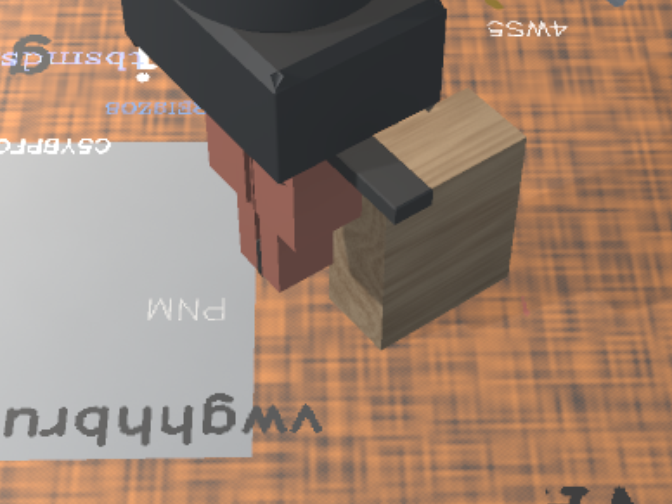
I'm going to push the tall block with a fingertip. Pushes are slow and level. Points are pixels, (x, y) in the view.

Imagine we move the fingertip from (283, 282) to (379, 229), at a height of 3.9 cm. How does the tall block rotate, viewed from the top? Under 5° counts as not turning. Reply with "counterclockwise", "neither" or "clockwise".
neither
